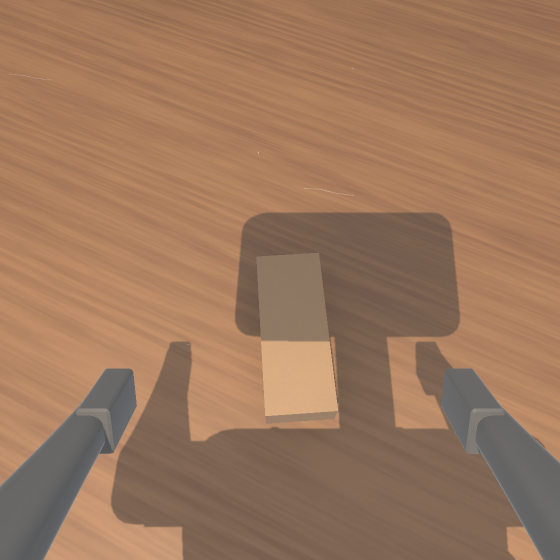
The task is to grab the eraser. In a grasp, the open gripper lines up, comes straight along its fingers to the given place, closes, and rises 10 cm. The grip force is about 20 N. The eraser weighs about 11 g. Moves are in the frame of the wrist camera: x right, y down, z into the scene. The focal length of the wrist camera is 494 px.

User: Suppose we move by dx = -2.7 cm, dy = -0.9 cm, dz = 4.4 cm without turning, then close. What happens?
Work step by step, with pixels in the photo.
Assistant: Open fingertips: (93, 332) and (316, 332)
Their height above the table: 1.0 cm
Way in: a finger hits the eraser at (320, 356).
Answer: A finger hits the eraser on the way in.

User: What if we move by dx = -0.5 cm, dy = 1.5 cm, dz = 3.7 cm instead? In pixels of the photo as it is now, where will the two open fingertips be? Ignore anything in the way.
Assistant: (153, 410) and (387, 411)

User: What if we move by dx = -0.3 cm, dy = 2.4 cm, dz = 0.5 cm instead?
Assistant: (131, 480) and (425, 480)
